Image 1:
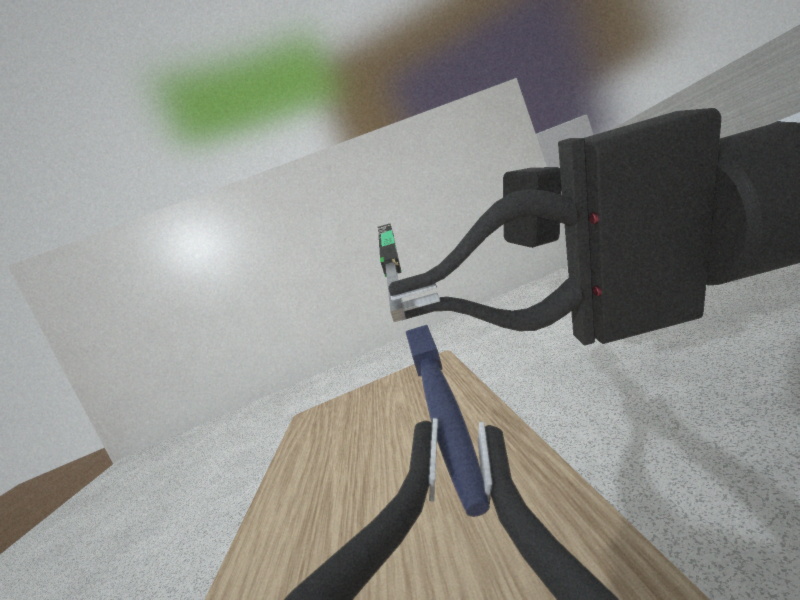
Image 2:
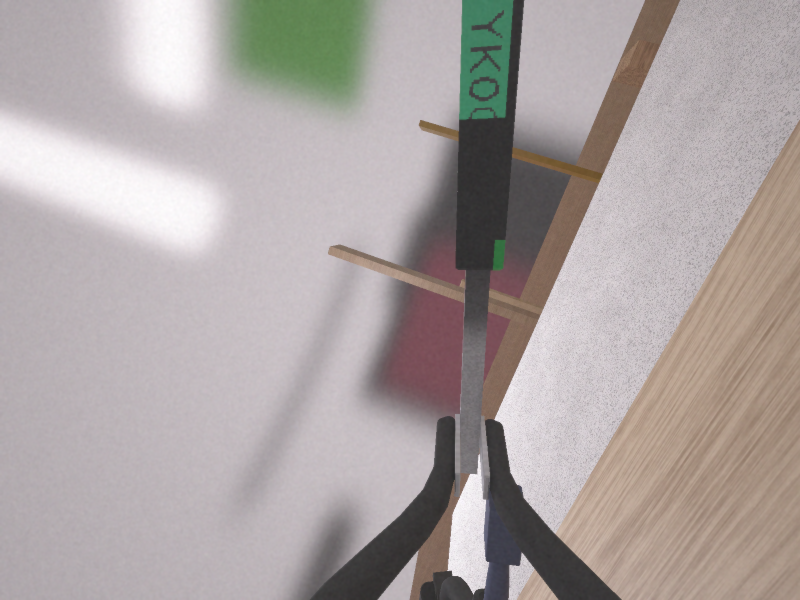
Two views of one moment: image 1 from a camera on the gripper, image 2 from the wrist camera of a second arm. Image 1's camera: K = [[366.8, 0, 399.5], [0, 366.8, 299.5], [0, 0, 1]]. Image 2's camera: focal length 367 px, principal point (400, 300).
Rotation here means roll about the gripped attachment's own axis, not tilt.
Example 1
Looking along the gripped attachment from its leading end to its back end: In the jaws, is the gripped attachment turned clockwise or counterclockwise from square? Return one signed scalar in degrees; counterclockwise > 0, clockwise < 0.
-14
